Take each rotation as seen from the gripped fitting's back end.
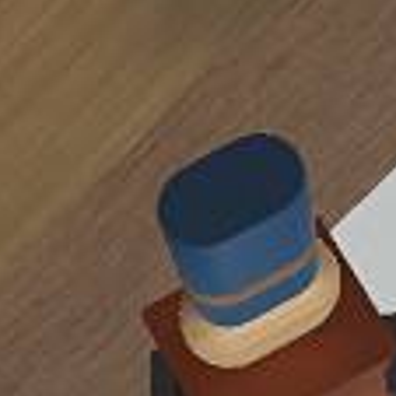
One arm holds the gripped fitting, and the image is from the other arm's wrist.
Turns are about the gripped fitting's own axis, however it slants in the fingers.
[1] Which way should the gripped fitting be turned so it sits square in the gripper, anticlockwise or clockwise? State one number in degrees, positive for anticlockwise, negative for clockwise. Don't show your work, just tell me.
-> 23
